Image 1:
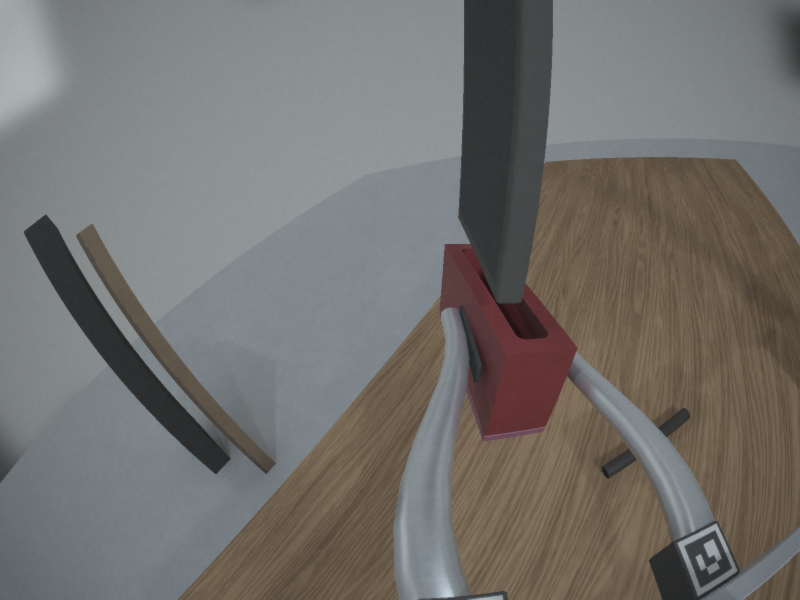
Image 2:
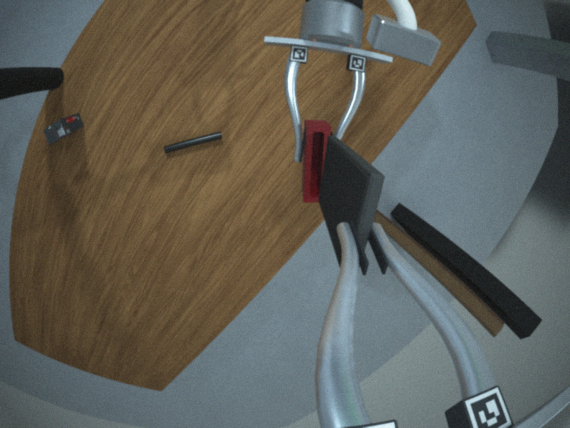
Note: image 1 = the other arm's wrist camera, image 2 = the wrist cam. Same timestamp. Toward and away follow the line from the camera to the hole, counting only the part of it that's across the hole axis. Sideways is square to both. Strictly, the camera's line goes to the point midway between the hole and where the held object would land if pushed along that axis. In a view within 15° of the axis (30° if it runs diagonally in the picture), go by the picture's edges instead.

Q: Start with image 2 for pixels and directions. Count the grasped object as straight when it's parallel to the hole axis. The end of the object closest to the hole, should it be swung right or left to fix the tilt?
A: It should be swung right.

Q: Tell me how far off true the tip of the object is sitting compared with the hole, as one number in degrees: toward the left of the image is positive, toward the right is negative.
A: 3°

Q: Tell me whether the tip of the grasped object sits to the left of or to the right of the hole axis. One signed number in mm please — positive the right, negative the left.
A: 8.2

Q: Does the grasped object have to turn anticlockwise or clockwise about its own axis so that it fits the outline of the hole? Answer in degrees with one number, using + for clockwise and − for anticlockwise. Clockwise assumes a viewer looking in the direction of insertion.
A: -5

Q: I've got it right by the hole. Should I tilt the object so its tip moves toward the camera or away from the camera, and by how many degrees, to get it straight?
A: Tip toward the camera, 2°

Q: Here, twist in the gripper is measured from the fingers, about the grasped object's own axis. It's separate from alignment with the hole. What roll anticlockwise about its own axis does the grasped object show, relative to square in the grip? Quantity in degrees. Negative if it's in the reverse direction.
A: -5

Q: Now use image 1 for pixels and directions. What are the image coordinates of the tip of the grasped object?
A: (483, 253)

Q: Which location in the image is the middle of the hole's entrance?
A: (497, 283)

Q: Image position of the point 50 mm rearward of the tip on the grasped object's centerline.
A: (494, 113)

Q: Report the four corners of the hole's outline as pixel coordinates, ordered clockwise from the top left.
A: (460, 248), (483, 248), (551, 337), (518, 340)

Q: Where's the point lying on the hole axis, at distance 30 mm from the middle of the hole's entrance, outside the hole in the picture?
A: (508, 209)

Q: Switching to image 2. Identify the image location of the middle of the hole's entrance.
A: (316, 166)

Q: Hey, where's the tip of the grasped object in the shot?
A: (326, 169)

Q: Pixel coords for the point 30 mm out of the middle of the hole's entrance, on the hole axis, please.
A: (319, 176)

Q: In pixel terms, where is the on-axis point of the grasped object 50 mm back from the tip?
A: (336, 186)

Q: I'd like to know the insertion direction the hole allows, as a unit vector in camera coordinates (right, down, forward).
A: [0.02, -0.50, 0.87]

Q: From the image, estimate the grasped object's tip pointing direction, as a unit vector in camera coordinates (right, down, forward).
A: [-0.01, -0.45, 0.89]

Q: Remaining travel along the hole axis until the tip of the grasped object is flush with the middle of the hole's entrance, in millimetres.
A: 13.6 mm

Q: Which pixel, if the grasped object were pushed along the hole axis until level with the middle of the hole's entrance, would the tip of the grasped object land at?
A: (324, 165)

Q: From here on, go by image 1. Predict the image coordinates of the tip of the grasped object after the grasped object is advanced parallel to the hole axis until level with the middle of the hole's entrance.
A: (478, 285)
